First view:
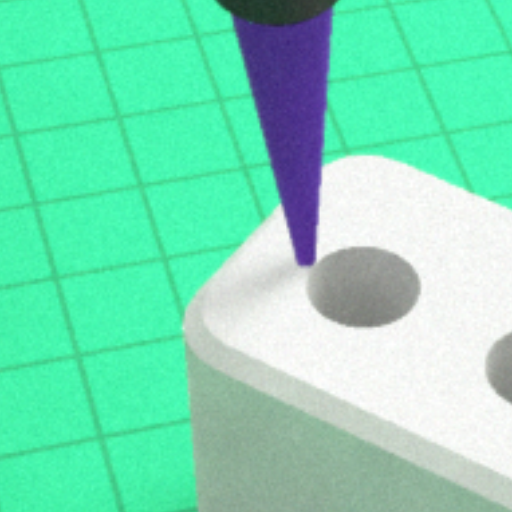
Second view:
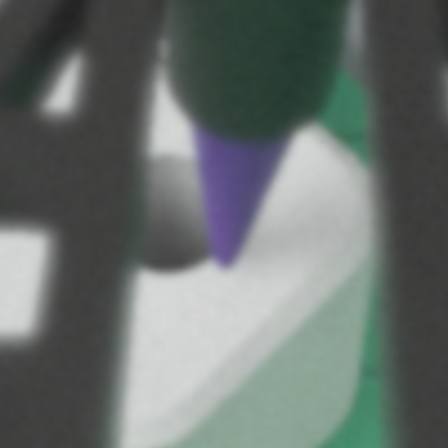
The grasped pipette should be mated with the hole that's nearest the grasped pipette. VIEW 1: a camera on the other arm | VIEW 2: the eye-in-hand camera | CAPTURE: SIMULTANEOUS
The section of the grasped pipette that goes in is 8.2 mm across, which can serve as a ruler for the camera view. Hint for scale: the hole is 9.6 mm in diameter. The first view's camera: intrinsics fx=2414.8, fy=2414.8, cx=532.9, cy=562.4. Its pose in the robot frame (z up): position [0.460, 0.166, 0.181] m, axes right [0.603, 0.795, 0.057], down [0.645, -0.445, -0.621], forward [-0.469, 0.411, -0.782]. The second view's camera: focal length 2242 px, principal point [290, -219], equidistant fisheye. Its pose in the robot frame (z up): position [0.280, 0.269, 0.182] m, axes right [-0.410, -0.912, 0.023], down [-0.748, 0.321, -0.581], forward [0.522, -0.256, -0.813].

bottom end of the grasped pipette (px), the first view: [306, 260]
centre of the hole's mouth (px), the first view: [363, 286]
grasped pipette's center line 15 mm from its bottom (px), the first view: [292, 123]
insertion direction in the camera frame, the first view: [-0.06, 0.62, 0.78]
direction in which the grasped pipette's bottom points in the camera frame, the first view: [-0.01, 0.62, 0.79]
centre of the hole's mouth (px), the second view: [167, 213]
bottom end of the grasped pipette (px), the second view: [225, 260]
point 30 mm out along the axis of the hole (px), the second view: [154, 3]
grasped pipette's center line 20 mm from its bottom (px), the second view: [241, 135]
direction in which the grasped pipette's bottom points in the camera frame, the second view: [-0.08, 0.58, 0.81]
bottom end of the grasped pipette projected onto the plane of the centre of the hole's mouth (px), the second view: [225, 261]
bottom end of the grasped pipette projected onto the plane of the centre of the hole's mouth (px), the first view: [306, 261]

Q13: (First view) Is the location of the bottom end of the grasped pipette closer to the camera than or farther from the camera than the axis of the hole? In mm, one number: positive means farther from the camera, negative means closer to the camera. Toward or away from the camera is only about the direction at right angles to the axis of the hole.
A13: 2.9

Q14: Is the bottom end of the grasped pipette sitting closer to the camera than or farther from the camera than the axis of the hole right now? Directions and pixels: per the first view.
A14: farther

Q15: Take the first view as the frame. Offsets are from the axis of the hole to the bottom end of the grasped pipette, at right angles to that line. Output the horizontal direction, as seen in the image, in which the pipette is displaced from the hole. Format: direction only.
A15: left

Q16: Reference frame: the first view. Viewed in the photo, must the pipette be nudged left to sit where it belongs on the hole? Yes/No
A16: No

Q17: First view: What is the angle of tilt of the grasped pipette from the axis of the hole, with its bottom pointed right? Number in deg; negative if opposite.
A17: 3.0

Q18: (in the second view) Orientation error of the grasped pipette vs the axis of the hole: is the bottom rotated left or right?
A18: left
